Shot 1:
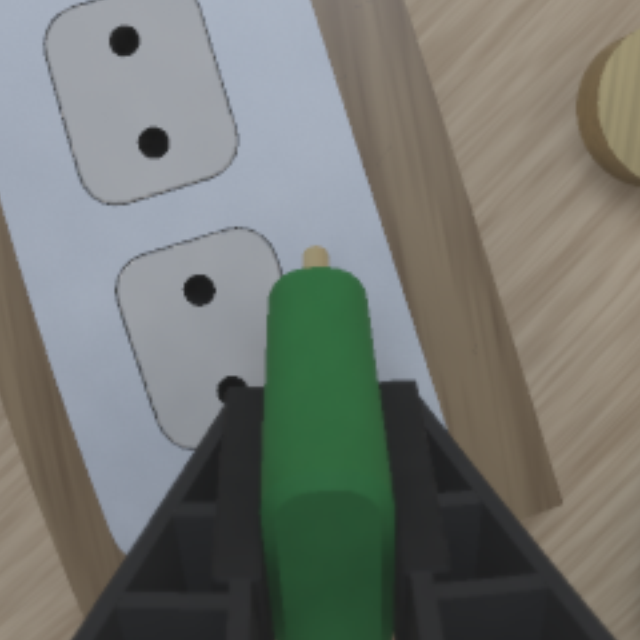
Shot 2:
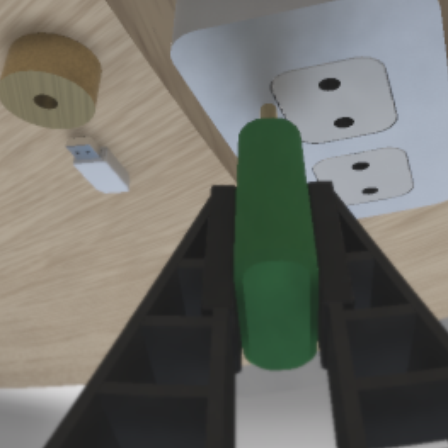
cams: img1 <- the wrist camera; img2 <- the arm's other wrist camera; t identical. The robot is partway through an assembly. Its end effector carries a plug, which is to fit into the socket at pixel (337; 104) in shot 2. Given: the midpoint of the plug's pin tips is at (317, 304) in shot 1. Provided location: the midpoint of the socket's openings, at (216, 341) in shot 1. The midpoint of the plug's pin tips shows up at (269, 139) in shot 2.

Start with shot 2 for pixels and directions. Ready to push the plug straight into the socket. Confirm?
No. Swing the plug's tail end 26 degrees to the far side, pivoting on its leading end. Roll it 15 degrees counterclockwise, as seen from its tail end. Move the plug 18.4 mm right and 5.7 mm to the near side. Then guide it straight in.
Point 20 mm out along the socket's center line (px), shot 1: (204, 361)
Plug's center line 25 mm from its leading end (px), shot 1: (321, 394)
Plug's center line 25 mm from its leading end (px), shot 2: (272, 197)
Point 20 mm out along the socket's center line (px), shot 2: (344, 170)
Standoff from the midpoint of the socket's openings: 6.0 mm
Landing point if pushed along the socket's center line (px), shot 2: (269, 121)
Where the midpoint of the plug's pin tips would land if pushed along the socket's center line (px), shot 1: (317, 300)
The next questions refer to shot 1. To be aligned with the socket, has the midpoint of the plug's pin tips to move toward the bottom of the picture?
Yes
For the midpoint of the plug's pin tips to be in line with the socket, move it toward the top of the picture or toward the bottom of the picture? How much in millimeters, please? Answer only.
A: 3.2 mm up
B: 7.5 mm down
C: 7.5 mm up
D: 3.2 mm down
B
